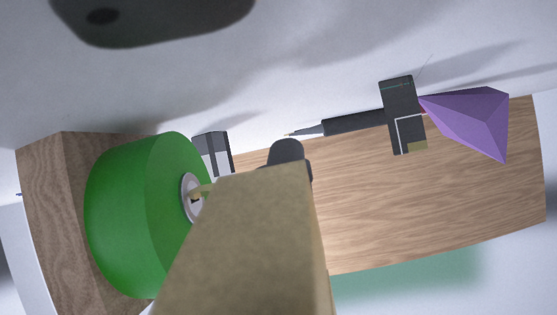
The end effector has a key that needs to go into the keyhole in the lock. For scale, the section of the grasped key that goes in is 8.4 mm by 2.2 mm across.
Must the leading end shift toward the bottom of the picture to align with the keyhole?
yes
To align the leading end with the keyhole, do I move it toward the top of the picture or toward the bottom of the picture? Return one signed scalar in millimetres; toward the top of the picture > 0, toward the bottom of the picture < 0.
-2.0
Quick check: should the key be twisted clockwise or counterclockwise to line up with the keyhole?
clockwise
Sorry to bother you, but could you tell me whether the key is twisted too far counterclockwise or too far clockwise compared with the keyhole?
Counterclockwise
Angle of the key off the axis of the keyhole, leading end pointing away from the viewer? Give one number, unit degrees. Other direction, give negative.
-1
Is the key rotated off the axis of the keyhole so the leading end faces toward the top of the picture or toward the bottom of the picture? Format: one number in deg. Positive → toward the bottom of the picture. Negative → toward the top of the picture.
0
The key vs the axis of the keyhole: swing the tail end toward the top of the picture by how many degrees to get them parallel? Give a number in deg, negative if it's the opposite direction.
0
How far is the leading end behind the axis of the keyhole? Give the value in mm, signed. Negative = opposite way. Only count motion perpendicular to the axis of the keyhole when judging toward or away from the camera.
-4.6
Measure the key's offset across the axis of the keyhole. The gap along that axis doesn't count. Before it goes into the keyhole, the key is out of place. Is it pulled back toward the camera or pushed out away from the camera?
Pulled back
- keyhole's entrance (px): (194, 198)
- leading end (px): (189, 194)
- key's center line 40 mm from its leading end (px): (293, 173)
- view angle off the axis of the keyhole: 66°
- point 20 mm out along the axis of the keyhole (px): (242, 189)
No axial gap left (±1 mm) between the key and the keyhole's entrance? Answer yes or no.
yes
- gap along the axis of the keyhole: 0.2 mm
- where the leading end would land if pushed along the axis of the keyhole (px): (189, 194)
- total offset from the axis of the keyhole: 5.0 mm
